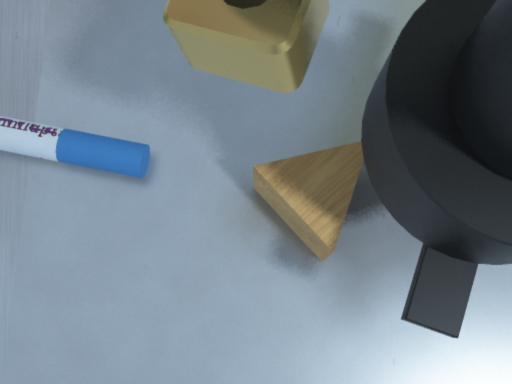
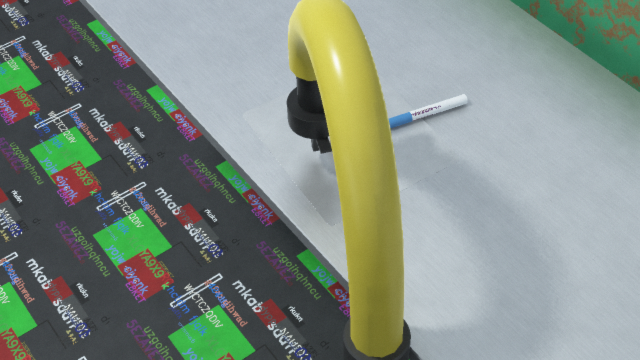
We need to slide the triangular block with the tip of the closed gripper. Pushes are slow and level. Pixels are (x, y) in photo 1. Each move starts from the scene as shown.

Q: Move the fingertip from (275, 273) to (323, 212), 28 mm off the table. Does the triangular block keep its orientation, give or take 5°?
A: No.

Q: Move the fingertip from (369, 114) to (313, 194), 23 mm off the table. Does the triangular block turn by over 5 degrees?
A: Yes.

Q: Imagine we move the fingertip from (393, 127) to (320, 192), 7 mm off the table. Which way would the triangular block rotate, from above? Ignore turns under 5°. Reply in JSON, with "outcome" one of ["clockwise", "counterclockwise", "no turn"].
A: {"outcome": "no turn"}

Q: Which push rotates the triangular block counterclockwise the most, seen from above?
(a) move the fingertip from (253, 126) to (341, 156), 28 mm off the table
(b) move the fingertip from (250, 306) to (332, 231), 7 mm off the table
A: (b)
